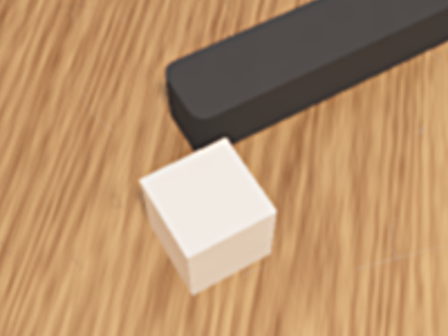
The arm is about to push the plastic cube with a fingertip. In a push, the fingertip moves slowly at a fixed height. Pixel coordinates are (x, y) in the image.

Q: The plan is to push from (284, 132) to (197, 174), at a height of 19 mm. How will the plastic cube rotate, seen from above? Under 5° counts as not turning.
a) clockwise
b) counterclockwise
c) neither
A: b
